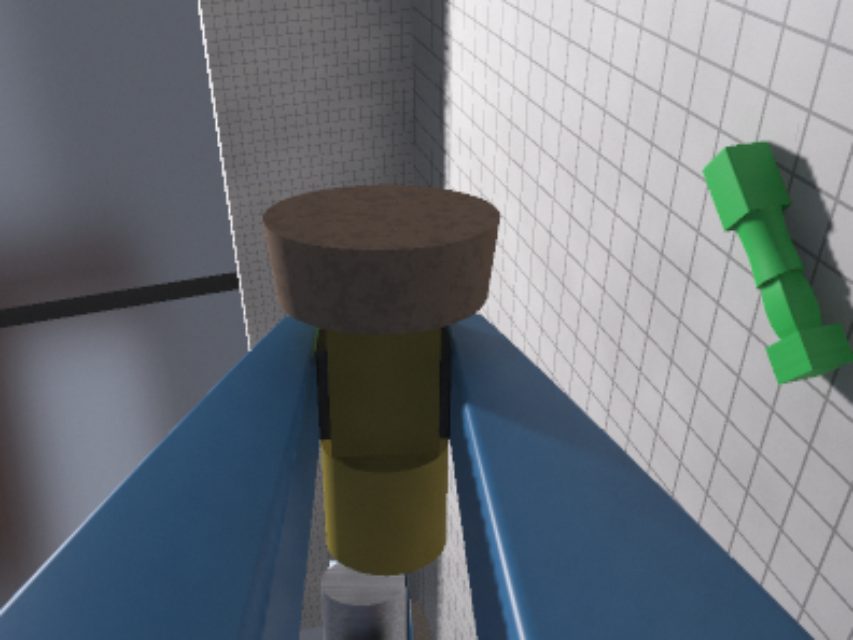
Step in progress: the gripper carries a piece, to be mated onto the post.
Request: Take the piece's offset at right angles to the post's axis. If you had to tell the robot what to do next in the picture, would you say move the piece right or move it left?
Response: I'd say move it left.
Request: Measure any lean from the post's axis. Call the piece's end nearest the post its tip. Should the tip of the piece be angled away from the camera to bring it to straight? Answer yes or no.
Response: no
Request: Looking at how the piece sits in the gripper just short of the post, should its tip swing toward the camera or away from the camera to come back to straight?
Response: Its tip should swing 7° toward the camera.
